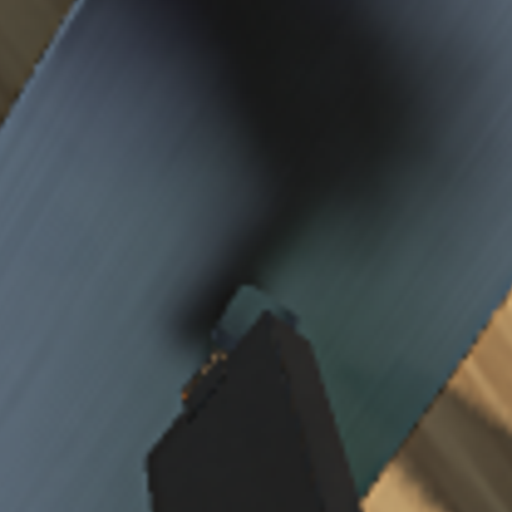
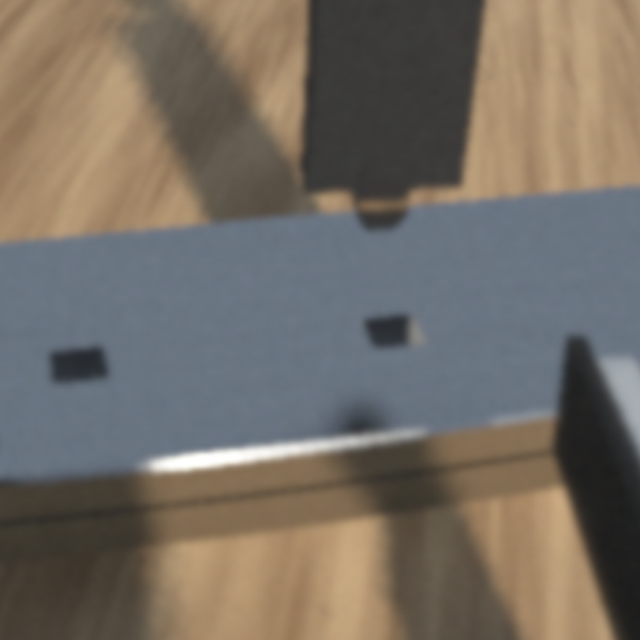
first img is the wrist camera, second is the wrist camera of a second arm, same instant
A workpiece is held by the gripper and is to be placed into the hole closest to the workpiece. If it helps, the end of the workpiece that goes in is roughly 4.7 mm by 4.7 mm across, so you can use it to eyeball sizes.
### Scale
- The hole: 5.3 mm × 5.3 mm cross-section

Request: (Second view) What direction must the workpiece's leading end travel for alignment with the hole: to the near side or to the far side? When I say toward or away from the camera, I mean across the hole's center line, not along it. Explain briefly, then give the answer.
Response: The second view: tip at (376, 222), hole at (393, 331)
The first view: tip at (221, 377), hole at (255, 328)
Let g be the gap along the axis, d the offset away from the second view's camera, and s the offset to the right in the second view
s ≈ -2.3 mm
In the second view it looks 9.8 mm out along the axis: 0.83 g + 0.56 d + 0.01 s = 9.8
In the first view it looks 3.5 mm out along the axis: 0.28 g - 0.77 d - 0.58 s = 3.5
Solving: g = 11.0 mm, d = 1.2 mm
Answer: near side
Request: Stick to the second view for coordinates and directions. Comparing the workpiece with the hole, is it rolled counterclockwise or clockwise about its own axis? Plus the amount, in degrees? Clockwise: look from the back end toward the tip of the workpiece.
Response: clockwise, 5°
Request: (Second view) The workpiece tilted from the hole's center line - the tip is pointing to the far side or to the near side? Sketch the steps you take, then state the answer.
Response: If it were straight, the workpiece would be seen about 61° from end-on
It's seen about 55° from end-on
Its back end leans 61 - 55 = 6° to the near side, so its tip points to the far side
Answer: far side
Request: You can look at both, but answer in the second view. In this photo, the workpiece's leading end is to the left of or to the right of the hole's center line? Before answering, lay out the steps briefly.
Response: Tip at (376, 222), hole at (393, 331)
Gap along the axis ≈ 11.1 mm
Pushed straight in, it lands at (370, 322)
Its miss has a component of 23.8 px left
Scale that way ≈ 10.4 px/mm
Offset = 23.8 / 10.4 = 2.3 mm
Answer: left
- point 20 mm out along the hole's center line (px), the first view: (257, 408)
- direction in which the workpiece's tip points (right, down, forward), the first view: [-0.12, -0.53, 0.84]
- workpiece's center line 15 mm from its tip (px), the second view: (389, 79)
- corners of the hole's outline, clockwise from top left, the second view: (359, 318), (411, 312), (428, 343), (374, 349)
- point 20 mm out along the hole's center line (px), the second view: (407, 142)
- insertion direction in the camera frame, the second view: [-0.02, 0.87, 0.49]
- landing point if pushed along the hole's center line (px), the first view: (222, 334)
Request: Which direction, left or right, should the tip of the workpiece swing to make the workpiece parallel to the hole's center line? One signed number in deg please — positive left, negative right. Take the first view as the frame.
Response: -5
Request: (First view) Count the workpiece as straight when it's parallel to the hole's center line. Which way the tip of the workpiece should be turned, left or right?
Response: It should be turned to the right.
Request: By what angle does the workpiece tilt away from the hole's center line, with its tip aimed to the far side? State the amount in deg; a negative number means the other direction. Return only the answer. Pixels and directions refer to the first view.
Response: -4
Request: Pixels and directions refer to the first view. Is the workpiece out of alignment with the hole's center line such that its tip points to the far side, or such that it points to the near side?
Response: near side
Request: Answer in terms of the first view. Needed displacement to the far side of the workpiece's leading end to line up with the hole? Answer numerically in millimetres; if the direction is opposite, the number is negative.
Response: -0.5
